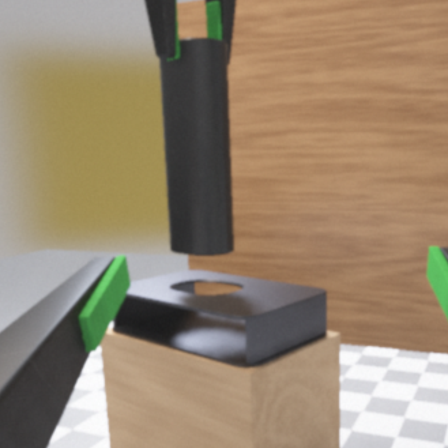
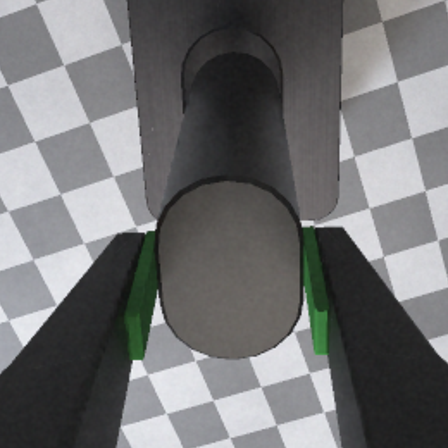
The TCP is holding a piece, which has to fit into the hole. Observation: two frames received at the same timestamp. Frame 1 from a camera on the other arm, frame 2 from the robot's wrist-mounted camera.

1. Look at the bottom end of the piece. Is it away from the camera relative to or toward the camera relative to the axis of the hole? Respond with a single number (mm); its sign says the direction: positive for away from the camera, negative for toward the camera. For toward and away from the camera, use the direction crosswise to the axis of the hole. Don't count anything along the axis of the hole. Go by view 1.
-0.2

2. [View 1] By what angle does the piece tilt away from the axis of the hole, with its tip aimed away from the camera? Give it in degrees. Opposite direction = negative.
0

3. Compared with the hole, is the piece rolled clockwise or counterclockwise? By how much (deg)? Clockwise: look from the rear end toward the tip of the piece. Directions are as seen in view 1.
0°

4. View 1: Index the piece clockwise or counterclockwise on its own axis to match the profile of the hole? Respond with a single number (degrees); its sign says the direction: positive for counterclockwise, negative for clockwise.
0
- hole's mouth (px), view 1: (206, 286)
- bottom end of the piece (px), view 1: (202, 251)
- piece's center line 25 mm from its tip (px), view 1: (200, 205)
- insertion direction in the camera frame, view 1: [0.02, 0.98, 0.20]
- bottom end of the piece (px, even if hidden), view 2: (235, 114)
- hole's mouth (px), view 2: (232, 95)
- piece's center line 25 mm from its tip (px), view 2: (235, 138)
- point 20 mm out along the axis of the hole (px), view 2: (231, 111)
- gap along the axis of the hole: 20.2 mm
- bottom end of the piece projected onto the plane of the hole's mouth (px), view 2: (236, 97)
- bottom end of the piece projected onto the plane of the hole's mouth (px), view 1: (204, 286)

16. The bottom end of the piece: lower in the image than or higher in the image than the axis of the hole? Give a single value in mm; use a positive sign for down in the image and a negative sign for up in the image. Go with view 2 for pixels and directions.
0.8
